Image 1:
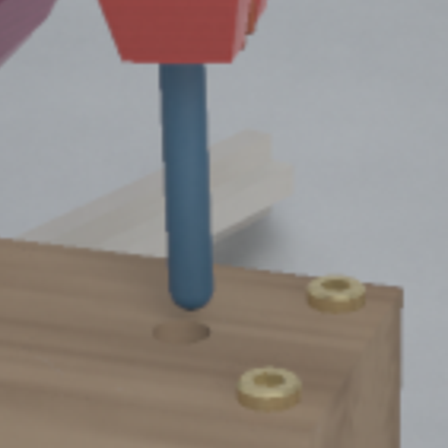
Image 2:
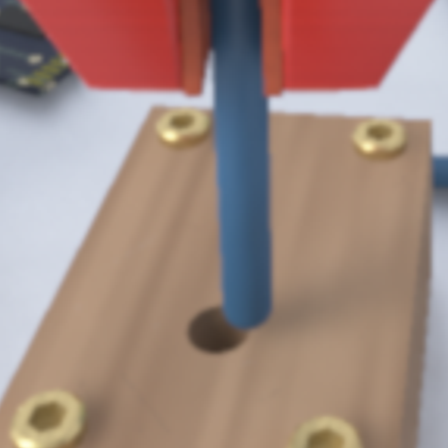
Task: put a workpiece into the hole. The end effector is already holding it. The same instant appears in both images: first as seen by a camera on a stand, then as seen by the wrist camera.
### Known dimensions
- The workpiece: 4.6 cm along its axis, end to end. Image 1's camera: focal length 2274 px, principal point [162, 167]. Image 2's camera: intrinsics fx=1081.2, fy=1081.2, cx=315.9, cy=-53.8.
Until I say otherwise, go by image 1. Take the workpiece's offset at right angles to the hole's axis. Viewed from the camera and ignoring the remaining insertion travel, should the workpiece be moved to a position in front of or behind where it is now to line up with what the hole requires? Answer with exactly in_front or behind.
in_front

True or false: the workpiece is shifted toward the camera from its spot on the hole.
False

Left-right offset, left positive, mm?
-1.1 mm

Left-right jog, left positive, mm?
1.1 mm

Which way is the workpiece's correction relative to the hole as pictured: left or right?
Left

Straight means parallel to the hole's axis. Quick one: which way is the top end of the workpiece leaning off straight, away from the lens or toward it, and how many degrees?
Away from the lens, 3°

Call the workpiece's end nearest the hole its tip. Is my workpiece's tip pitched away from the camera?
No.
